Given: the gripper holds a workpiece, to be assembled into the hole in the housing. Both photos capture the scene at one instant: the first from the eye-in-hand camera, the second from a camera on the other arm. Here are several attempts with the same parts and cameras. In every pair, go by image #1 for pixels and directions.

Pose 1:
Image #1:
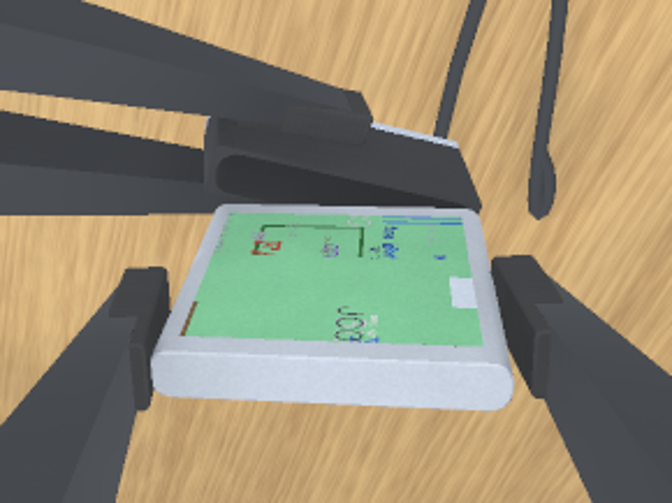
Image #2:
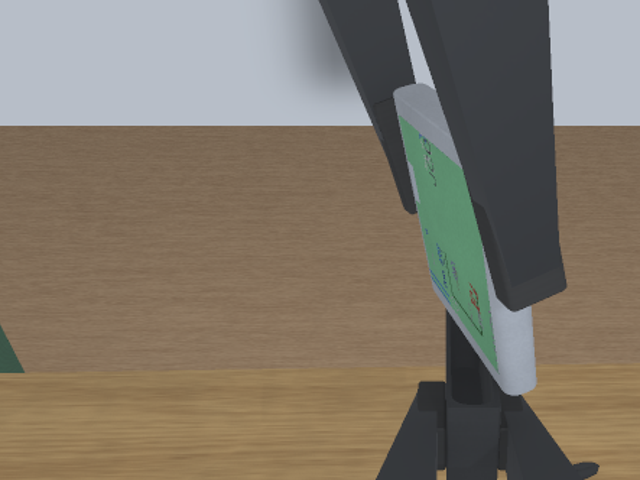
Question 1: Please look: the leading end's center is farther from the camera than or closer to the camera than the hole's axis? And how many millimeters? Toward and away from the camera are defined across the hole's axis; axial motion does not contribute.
Farther, 2.3 mm
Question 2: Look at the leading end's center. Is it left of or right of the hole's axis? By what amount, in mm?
Left, 1.3 mm
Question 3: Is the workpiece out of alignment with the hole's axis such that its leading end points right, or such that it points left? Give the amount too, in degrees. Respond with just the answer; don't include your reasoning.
Right, 7°
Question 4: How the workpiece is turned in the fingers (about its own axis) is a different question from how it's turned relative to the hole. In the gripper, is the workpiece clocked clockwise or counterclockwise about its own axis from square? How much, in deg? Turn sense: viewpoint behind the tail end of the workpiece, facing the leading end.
0°
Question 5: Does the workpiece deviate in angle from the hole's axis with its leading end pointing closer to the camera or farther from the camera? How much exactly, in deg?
Farther, 15°
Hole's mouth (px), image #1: (345, 198)
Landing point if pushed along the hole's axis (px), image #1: (341, 207)
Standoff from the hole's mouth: 6.2 mm

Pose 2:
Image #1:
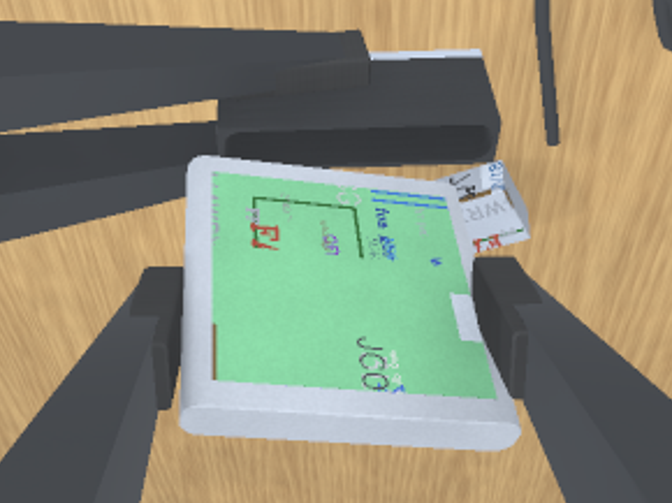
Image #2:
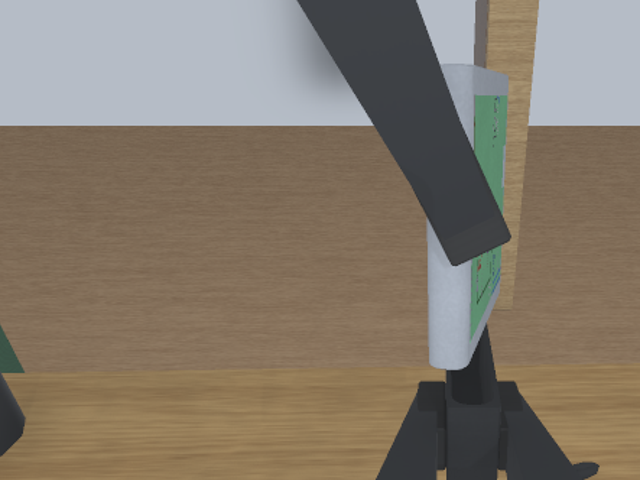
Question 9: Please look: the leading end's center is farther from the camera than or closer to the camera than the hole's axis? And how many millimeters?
Closer, 1.0 mm
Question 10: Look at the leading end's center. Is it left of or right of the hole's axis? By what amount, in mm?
Left, 8.1 mm
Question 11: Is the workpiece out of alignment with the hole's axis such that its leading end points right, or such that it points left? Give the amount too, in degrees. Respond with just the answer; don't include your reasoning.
Left, 2°
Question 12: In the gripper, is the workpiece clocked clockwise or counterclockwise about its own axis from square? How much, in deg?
Clockwise, 13°
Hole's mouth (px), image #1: (357, 146)
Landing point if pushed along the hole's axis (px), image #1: (321, 146)
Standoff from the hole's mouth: 12.0 mm

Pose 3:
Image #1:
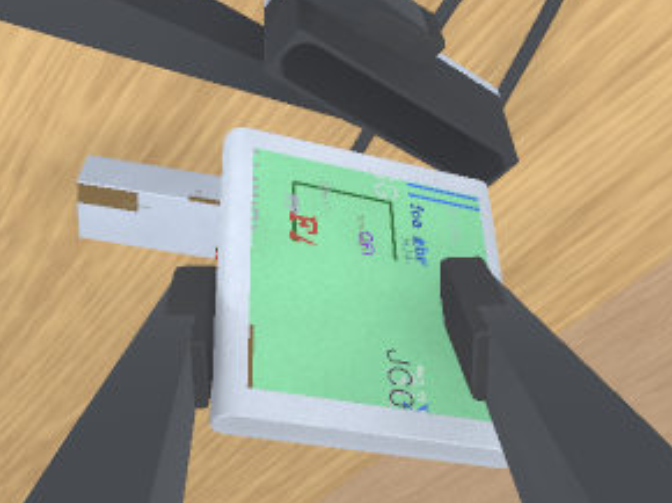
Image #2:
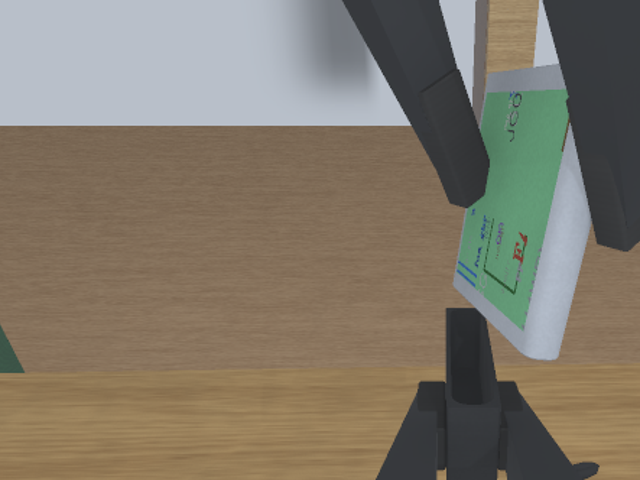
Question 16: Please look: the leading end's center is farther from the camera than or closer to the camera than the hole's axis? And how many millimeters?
Farther, 0.5 mm
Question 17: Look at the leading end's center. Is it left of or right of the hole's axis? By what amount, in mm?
Left, 9.6 mm
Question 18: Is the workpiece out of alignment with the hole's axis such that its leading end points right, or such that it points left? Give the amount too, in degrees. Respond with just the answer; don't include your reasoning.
Right, 3°
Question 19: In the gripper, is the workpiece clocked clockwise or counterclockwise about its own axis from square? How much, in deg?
Clockwise, 21°
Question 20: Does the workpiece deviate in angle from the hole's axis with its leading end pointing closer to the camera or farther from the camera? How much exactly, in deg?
Closer, 10°
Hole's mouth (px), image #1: (398, 118)
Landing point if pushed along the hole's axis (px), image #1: (355, 126)
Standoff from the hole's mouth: 13.0 mm
